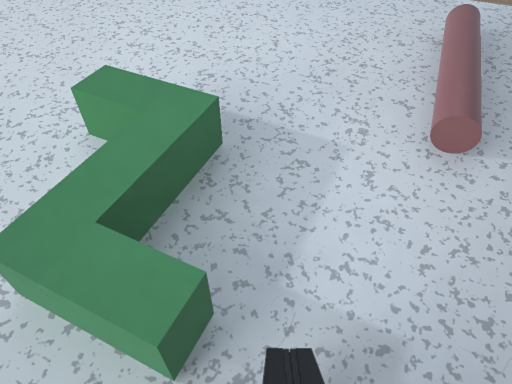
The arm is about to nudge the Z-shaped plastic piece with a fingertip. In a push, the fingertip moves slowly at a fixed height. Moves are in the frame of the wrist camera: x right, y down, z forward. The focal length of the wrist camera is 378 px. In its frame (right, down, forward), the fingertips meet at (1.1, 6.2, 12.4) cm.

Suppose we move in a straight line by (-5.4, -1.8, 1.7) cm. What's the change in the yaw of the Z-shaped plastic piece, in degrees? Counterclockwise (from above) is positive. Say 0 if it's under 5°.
-11

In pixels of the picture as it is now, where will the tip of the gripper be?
(138, 309)

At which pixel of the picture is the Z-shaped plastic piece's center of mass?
(131, 183)

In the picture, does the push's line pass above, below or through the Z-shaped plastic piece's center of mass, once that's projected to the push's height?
Below it

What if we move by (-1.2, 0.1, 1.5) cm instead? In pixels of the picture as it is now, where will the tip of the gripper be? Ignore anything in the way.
(253, 361)
